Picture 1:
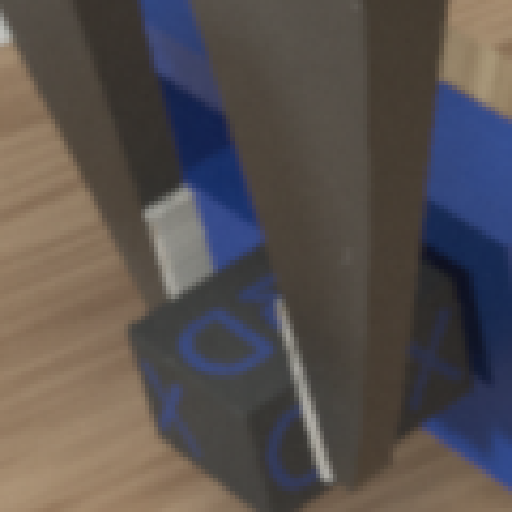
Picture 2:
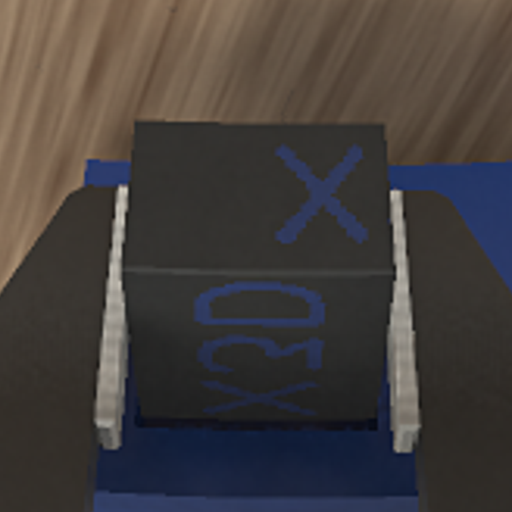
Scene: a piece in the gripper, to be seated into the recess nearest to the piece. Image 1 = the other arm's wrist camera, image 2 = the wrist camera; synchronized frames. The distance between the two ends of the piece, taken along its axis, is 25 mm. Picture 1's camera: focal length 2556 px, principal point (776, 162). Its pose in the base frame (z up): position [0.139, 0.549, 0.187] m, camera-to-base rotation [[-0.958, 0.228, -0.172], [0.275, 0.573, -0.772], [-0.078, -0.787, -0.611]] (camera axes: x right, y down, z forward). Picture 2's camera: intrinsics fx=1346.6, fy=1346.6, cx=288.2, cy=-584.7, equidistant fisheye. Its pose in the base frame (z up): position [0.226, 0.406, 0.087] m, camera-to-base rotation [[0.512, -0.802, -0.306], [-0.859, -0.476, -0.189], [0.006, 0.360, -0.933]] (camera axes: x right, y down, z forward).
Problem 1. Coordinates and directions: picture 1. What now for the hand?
It's lined up and straight, so slide it straight in.
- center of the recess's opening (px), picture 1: (417, 288)
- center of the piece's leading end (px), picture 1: (403, 293)
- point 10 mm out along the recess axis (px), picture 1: (337, 341)
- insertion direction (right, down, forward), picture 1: [0.70, -0.48, 0.53]
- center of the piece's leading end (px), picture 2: (258, 351)
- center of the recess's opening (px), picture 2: (256, 356)
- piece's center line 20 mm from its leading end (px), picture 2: (258, 228)
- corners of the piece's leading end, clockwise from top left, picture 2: (151, 281), (367, 284), (375, 420), (141, 417)
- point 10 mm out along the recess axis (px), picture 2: (257, 300)
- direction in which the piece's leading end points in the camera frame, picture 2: [-0.02, 0.93, 0.37]
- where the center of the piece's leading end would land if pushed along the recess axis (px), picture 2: (258, 359)
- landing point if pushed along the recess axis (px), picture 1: (415, 285)
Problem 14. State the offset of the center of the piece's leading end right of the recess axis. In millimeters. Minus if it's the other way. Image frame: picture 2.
0.2
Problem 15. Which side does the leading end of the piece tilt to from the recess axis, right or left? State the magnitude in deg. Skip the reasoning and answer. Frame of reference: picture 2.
0°
